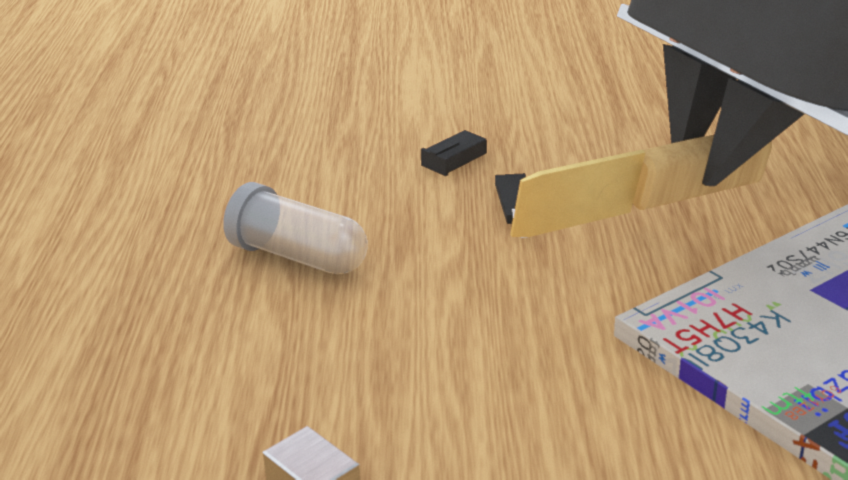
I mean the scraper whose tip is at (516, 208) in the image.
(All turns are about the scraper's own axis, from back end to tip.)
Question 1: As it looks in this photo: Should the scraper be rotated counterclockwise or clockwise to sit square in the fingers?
Counterclockwise
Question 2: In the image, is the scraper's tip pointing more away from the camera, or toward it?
Toward
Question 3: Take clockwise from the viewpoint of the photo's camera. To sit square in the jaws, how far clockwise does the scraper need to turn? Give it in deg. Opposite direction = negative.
-6
